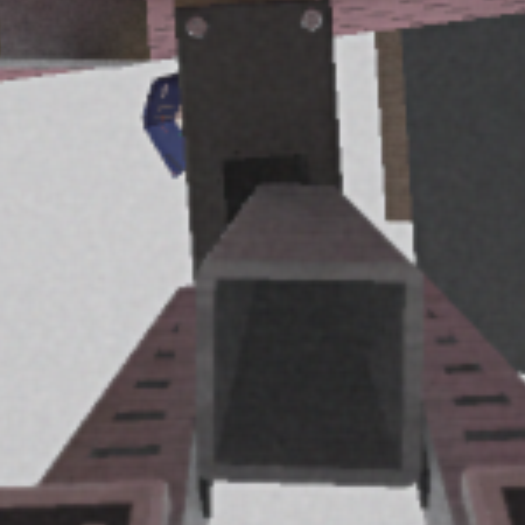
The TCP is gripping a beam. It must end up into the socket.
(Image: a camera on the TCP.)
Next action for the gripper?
Tilt the beam's back end 6 degrees right, pivoting on its tip. Twist it 4 degrees counterclockwise, as seen from its back end. Shift the beam 6.7 mm left and 6.0 mm up in the image. Then slide it straight in.

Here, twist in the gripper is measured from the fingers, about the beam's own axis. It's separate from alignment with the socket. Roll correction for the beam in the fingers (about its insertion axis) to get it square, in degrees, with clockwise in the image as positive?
-4°
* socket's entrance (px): x=268, y=199
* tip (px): x=296, y=225
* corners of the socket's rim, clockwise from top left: x=222, y=159, x=308, y=153, x=313, y=239, x=228, y=245
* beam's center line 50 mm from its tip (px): x=298, y=252
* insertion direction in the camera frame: [-0.04, -0.05, 1.00]
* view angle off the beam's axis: 6 degrees
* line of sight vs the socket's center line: 6 degrees

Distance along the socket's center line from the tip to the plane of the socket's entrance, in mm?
Hard to tell when looking along the axis: probably 0 to 10 mm. A look from the side would settle it.
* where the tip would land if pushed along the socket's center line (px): x=295, y=224
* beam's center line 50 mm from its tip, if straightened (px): x=328, y=253
